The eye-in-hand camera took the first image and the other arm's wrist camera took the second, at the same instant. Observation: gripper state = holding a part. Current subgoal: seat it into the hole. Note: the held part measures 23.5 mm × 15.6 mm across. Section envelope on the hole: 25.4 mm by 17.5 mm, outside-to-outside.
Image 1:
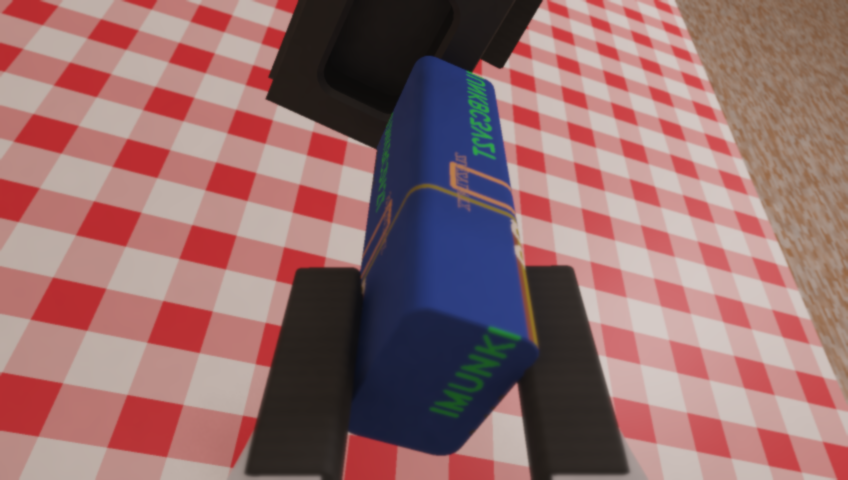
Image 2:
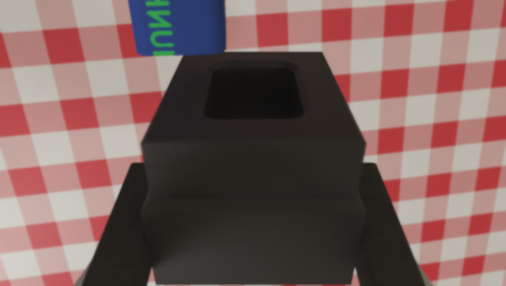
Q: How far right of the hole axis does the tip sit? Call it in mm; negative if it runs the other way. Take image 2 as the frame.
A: -12
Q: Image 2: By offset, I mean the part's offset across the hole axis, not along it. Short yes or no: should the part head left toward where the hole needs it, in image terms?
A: No
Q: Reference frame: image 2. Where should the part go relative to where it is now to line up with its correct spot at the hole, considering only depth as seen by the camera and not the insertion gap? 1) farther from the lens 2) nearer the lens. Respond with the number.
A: 2
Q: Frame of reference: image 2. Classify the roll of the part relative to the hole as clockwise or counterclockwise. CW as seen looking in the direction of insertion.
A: Counterclockwise
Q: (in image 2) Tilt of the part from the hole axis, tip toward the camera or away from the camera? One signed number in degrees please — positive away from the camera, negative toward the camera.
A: -2
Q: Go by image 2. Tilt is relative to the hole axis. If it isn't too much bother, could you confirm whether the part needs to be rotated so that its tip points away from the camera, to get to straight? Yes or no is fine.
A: Yes
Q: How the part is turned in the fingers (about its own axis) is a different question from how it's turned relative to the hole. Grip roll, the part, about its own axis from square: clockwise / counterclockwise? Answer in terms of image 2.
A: Clockwise
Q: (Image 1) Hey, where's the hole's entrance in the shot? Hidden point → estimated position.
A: (386,47)
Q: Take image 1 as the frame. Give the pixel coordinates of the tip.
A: (433,122)
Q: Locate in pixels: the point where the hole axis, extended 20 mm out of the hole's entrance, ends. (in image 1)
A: (379,93)
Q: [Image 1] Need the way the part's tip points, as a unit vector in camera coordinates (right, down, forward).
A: [0.01, -0.63, 0.78]
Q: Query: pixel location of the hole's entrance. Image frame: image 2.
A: (253,85)
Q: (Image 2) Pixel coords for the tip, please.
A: (186,37)
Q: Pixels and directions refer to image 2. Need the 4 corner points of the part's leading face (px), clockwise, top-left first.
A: (155,25), (226,23), (226,54), (133,57)
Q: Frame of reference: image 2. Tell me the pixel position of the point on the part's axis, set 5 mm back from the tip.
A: (183,11)
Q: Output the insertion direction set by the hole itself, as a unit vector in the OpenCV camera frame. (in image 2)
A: [0.00, 0.85, 0.53]
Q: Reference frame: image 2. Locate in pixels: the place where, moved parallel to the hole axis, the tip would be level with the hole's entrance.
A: (189,73)
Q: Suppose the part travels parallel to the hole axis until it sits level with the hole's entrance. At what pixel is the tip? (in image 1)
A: (433,104)
